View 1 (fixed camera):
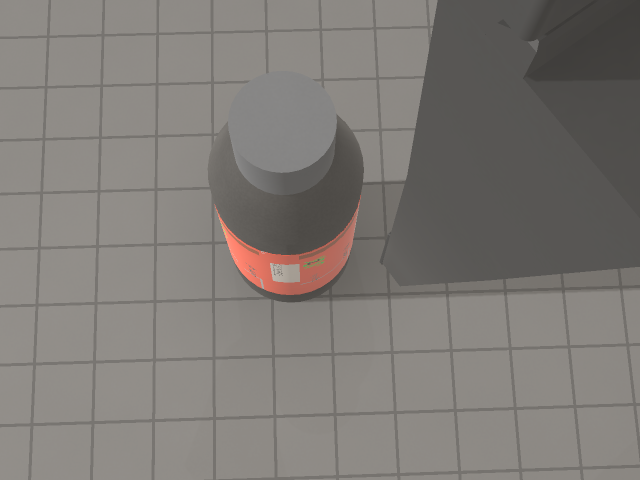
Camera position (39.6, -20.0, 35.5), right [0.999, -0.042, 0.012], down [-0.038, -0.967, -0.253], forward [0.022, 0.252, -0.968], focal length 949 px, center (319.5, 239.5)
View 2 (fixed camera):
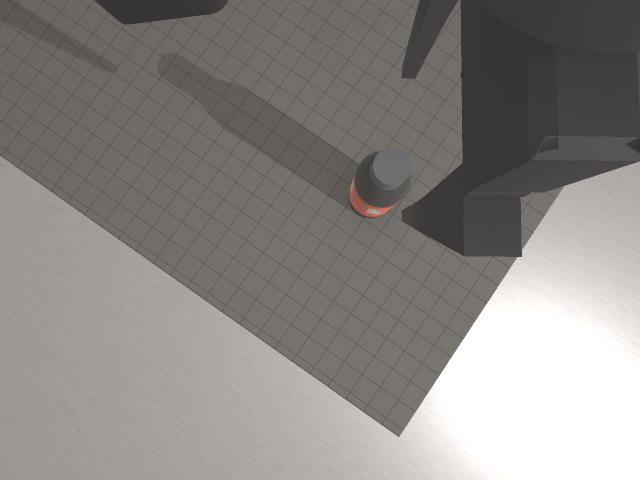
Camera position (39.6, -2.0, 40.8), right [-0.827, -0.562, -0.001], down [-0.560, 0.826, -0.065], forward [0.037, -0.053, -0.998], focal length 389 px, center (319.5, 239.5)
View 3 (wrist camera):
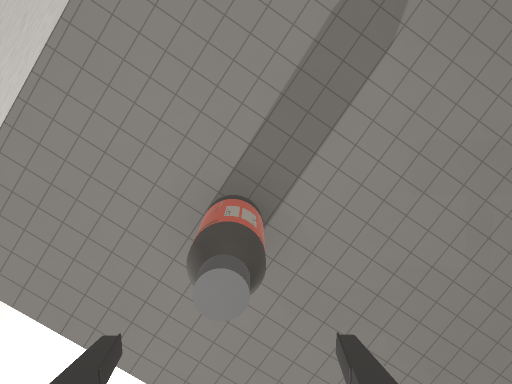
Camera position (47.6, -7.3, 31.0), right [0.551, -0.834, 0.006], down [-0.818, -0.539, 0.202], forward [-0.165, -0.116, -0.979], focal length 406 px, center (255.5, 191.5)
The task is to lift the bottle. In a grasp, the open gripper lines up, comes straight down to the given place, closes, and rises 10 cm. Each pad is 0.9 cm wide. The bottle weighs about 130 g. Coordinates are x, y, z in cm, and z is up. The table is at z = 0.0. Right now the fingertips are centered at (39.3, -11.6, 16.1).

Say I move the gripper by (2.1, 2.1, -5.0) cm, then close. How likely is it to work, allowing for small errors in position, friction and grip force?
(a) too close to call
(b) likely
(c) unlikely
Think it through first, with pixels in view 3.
Open fingertips: (137, 238) and (307, 237)
Their height above the table: 11.1 cm
Way in: clear.
Between the pads: nothing. They close 0.6 cm to the side of it.
Answer: c

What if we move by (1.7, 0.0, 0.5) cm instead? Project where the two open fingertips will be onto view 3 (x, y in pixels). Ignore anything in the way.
(139, 317) and (364, 317)

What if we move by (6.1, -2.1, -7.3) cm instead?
(249, 207) and (404, 206)

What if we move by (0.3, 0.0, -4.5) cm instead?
(153, 288) and (322, 288)
